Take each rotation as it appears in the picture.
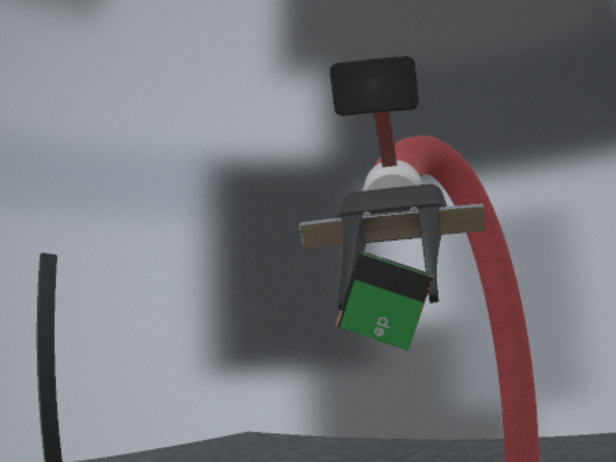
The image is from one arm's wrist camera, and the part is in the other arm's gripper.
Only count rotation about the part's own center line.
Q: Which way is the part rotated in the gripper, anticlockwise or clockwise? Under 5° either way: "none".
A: Clockwise

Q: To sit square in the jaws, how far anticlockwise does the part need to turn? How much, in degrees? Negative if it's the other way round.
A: 23.7
